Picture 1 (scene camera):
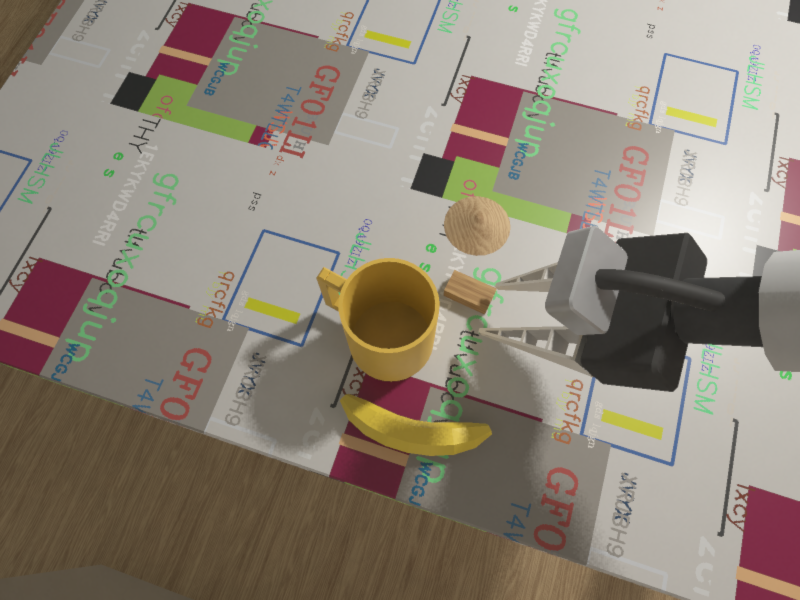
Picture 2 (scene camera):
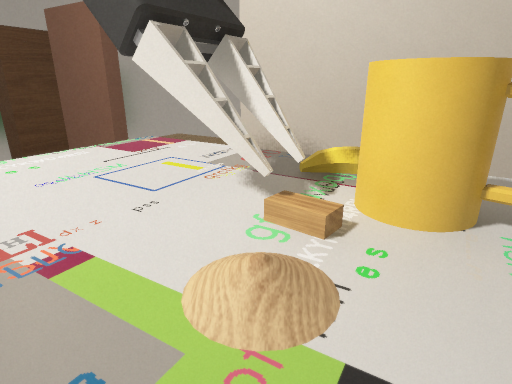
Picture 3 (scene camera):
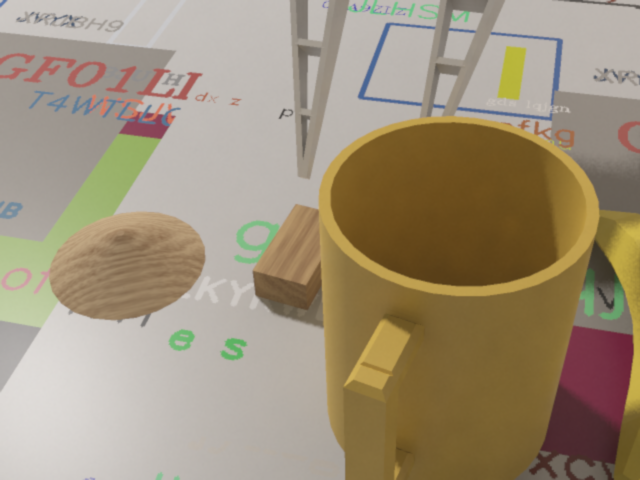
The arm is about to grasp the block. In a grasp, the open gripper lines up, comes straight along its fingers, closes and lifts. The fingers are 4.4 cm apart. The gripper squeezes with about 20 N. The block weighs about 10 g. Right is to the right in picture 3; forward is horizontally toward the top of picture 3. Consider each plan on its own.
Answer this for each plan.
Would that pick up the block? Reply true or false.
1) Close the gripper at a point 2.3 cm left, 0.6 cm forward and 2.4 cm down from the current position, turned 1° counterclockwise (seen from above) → true
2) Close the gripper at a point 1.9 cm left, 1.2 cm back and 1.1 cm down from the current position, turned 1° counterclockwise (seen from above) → false
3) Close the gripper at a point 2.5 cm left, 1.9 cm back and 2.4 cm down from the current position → true
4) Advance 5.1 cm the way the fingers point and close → false
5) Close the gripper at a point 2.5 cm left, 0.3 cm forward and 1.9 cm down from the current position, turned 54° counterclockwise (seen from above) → false
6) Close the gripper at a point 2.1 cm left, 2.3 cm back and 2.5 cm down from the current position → true
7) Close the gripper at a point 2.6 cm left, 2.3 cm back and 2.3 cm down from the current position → true
